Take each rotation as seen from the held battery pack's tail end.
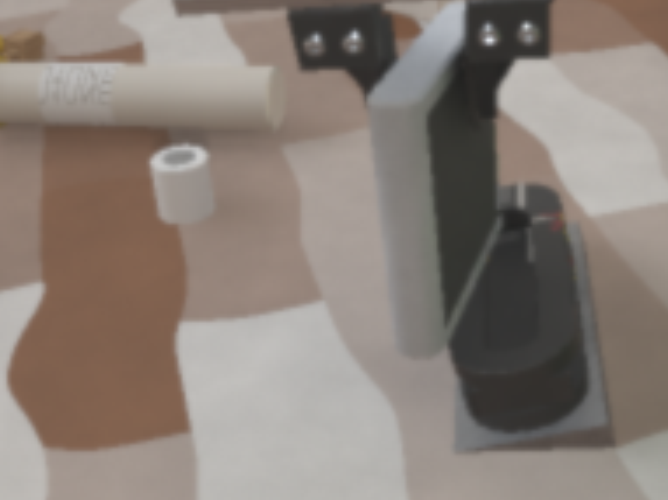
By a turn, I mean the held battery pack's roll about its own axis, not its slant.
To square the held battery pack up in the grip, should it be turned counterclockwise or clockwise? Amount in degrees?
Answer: 14° counterclockwise

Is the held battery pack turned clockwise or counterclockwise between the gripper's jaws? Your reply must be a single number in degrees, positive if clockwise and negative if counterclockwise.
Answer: 14
